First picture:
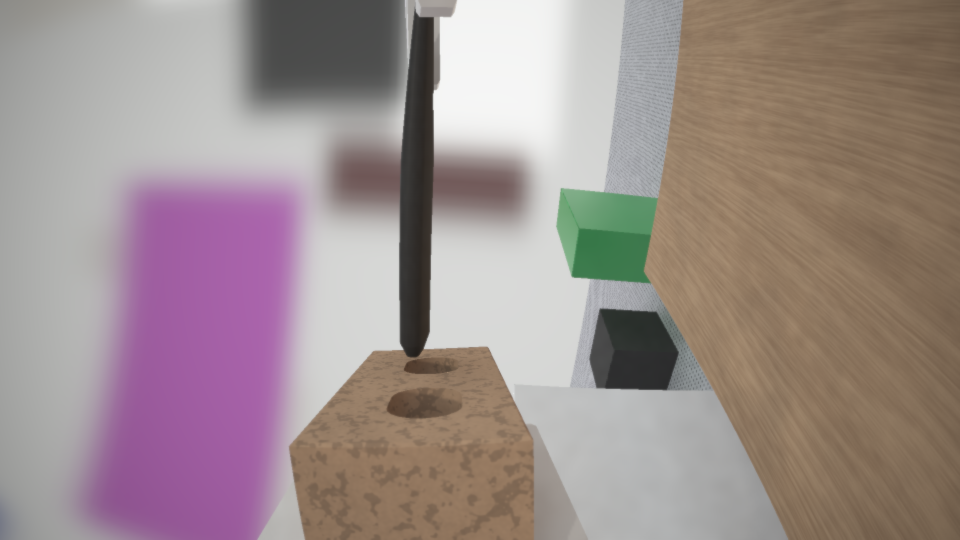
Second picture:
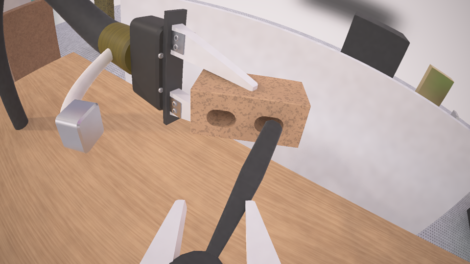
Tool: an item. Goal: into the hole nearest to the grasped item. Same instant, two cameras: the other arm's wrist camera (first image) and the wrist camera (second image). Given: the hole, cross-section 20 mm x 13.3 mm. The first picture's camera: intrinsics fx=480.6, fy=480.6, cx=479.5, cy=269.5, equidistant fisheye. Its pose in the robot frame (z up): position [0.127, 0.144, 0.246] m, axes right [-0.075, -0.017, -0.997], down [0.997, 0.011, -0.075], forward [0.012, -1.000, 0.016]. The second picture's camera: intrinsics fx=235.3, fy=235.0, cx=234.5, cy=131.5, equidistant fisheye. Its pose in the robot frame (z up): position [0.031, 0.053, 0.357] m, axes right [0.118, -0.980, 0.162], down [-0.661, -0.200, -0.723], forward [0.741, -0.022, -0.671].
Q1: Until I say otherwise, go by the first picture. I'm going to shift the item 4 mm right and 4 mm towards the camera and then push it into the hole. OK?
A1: Not yet. Swing the item's tail end 3° left and 16° away from the camera, pivoting on its leading end. Twist it 14° counterclockwise, as seen from its tail end. Then make that move, and slide it straight in.
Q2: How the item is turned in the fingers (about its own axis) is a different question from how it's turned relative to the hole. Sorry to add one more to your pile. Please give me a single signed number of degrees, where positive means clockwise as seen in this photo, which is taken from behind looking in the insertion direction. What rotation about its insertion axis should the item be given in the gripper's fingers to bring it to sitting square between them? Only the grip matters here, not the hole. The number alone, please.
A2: -20
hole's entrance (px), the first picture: [431, 365]
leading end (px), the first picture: [415, 351]
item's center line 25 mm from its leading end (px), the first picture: [415, 255]
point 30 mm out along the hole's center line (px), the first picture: [426, 243]
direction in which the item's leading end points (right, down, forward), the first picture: [-0.05, 0.96, 0.28]
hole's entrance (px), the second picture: [268, 125]
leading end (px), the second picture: [275, 123]
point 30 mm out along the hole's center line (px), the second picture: [269, 154]
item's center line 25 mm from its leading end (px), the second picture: [264, 147]
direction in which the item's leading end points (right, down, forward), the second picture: [0.38, -0.57, 0.73]
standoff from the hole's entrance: 3 mm
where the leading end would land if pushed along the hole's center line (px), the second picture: [275, 120]
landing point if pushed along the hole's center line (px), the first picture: [415, 363]
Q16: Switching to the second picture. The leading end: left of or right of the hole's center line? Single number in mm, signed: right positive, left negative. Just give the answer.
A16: +4
